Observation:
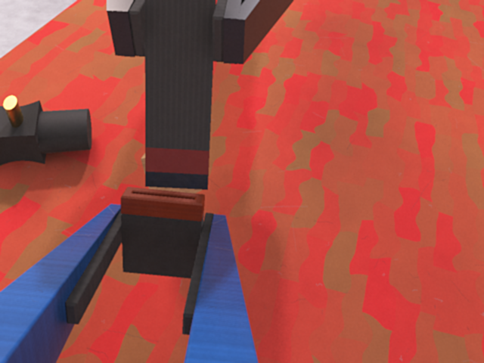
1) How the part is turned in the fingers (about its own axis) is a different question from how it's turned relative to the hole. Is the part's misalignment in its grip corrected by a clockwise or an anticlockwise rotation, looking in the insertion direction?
Clockwise
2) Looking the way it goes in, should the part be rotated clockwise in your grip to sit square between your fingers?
Yes
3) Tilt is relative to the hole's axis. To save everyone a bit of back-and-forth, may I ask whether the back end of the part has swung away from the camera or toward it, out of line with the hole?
Away
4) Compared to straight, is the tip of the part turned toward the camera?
Yes
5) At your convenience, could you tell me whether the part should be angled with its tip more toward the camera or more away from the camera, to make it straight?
Away
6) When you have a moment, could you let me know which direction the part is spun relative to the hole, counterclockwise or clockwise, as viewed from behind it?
Counterclockwise
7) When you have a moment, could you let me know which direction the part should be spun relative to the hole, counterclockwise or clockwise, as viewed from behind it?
Clockwise
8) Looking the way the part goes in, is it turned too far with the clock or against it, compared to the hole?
Against it
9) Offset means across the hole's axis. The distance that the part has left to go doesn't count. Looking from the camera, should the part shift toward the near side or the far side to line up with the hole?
Far side
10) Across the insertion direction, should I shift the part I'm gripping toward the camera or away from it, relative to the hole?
I should shift it away from the camera.
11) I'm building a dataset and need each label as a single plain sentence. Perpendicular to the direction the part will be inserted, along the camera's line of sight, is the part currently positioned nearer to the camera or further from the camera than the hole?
It is positioned nearer to the camera.
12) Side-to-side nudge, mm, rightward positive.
-3.2 mm
